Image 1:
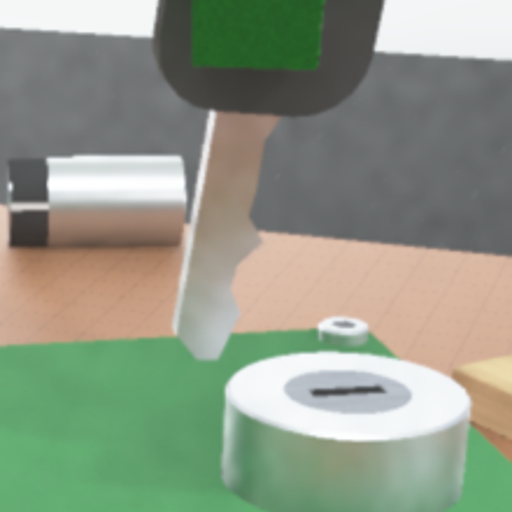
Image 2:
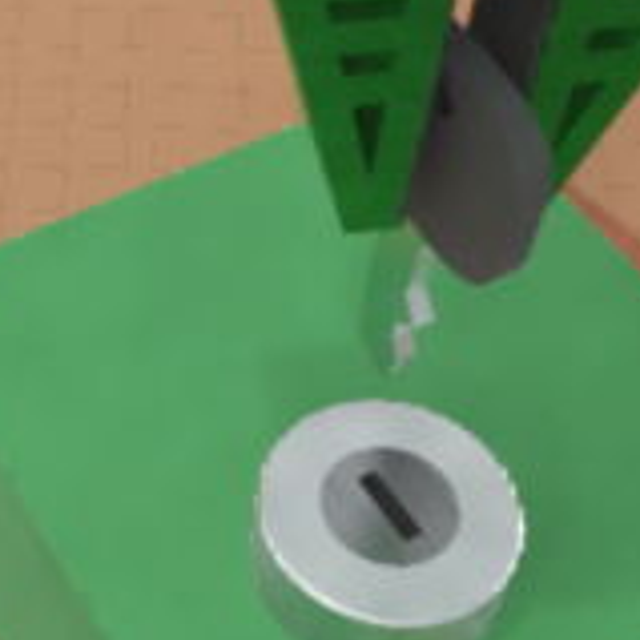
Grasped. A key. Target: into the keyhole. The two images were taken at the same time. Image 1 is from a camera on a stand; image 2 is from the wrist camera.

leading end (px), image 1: [204, 355]
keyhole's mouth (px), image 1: [347, 391]
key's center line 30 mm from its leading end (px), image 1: [251, 106]
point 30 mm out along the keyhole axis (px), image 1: [368, 129]
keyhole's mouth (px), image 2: [389, 505]
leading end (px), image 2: [384, 363]
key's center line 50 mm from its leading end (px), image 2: [457, 79]
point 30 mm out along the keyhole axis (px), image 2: [438, 328]
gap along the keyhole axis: 1.9 mm
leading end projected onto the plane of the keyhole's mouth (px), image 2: [381, 373]
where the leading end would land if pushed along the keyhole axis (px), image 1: [204, 371]

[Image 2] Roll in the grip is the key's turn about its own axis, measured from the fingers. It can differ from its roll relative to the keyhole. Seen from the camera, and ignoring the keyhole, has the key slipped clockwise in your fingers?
No

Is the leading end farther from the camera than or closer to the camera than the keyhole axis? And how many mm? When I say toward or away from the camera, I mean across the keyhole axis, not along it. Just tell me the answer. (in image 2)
farther, 16.4 mm

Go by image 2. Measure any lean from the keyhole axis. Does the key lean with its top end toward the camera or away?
toward

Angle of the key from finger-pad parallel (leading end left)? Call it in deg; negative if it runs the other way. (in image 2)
-3
